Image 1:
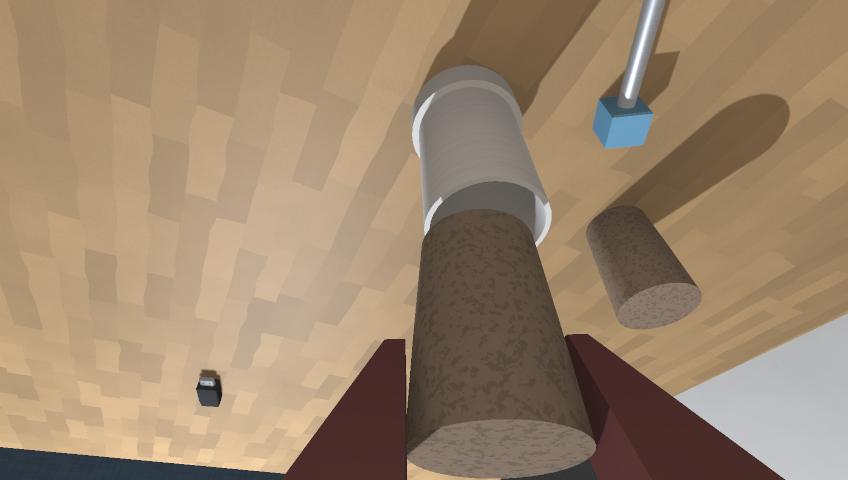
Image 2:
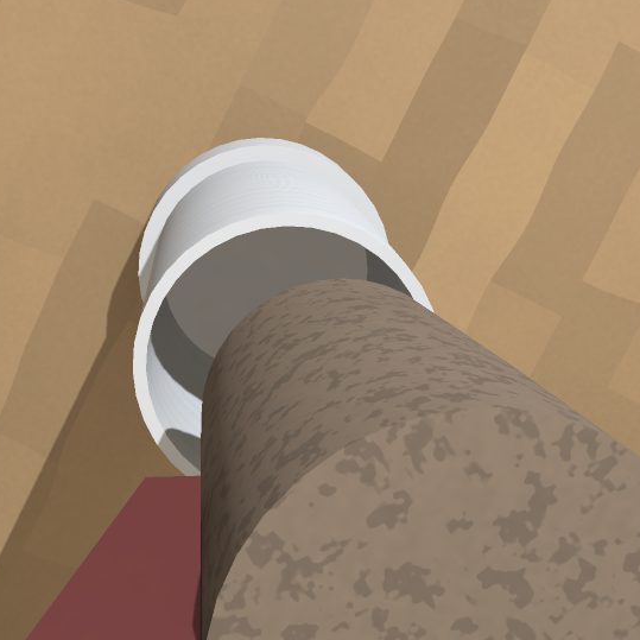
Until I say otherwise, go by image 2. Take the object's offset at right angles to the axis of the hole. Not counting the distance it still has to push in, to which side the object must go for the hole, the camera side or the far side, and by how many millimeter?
To the camera side, 2.5 mm.
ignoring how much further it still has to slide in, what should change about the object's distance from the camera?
make it closer
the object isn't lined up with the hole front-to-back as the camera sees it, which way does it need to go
forward, toward the camera
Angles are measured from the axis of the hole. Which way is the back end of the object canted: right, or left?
It's canted right.
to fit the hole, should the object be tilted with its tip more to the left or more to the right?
right
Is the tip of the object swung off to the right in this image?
No.
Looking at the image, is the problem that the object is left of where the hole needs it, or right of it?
It's right of it.
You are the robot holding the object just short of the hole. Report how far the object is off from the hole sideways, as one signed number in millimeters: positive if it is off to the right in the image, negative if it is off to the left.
+3.1 mm
